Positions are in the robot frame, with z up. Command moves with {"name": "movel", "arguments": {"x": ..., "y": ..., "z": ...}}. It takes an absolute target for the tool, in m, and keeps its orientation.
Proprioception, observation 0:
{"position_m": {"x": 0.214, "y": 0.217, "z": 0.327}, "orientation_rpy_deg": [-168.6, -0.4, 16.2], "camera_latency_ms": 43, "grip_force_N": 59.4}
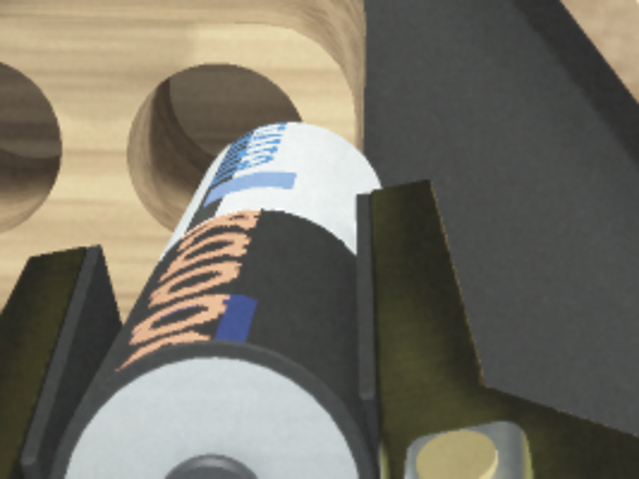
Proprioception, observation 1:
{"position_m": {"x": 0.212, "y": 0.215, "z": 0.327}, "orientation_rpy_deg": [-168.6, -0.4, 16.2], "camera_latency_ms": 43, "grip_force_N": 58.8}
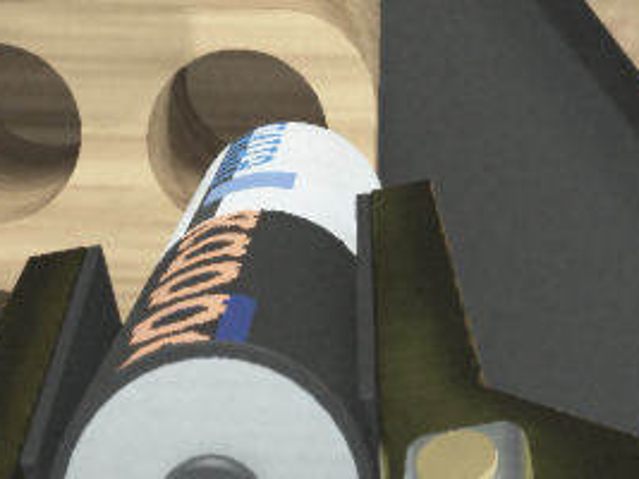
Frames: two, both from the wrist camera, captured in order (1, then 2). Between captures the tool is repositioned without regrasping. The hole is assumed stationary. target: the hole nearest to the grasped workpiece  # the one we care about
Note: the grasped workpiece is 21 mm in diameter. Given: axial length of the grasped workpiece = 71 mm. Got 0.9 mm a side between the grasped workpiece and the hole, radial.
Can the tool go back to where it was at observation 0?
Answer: {"name": "movel", "arguments": {"x": 0.214, "y": 0.217, "z": 0.327}}
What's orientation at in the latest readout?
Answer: [-168.6, -0.4, 16.2]
